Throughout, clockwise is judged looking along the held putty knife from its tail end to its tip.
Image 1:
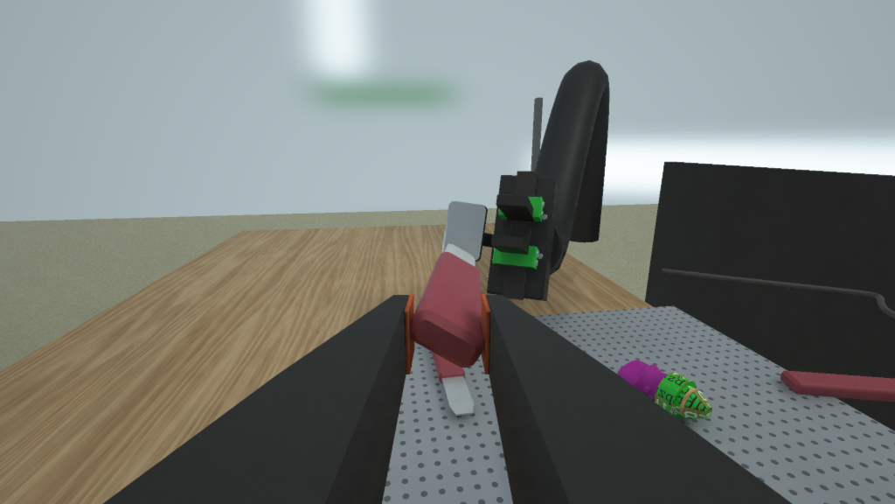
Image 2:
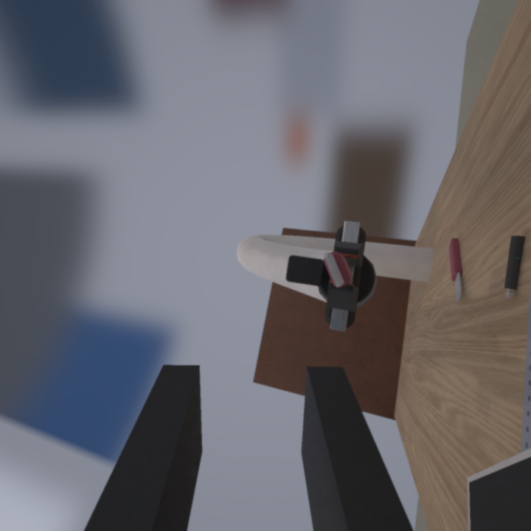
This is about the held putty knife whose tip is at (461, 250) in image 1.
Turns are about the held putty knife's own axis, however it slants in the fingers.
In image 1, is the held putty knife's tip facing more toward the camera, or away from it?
away
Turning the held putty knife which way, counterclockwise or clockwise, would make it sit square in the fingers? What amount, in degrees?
29.6° counterclockwise
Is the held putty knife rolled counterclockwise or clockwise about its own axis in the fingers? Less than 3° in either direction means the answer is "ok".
clockwise
